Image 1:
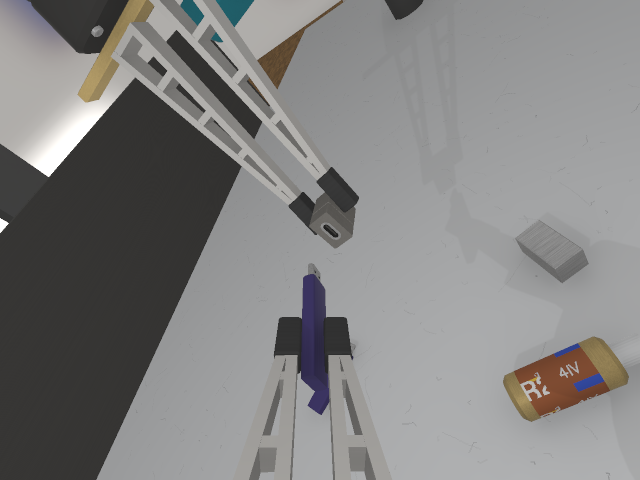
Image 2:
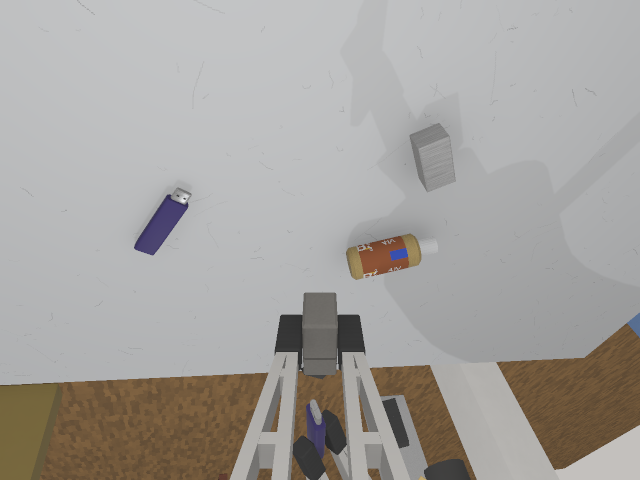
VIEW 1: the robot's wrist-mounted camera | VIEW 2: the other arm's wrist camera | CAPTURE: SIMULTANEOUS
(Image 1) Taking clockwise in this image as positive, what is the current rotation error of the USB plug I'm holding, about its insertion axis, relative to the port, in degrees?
+22°

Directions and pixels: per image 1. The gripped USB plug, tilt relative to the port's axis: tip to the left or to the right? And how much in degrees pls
Left, 9°

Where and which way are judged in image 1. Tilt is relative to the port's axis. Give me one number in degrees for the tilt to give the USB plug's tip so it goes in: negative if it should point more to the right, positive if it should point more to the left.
-9°

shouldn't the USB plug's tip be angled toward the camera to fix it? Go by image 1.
no

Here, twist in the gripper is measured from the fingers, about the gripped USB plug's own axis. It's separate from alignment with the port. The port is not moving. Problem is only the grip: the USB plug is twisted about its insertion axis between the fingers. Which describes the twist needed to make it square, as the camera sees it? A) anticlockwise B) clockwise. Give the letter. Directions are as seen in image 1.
B

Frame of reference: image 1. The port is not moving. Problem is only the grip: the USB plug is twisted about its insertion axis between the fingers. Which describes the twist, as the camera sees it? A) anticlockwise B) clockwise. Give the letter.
A

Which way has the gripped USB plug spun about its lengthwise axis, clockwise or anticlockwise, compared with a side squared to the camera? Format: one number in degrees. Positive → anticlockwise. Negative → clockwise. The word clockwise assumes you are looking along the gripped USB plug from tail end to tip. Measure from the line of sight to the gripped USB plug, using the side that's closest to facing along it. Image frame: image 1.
25
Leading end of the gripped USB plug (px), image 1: [314, 269]
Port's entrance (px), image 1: [330, 231]
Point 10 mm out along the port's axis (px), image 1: [328, 244]
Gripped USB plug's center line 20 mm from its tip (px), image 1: [314, 310]
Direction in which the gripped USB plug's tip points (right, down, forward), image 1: [-0.01, -0.71, 0.70]
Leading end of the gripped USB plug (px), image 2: [315, 408]
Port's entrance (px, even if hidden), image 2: [319, 355]
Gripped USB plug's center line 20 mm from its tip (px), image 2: [315, 426]
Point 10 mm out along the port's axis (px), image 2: [319, 372]
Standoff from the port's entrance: 28 mm
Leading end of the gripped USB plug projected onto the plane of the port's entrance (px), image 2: [315, 362]
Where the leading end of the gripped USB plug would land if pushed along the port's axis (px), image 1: [323, 228]

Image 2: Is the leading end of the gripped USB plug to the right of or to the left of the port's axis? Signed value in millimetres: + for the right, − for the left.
-2
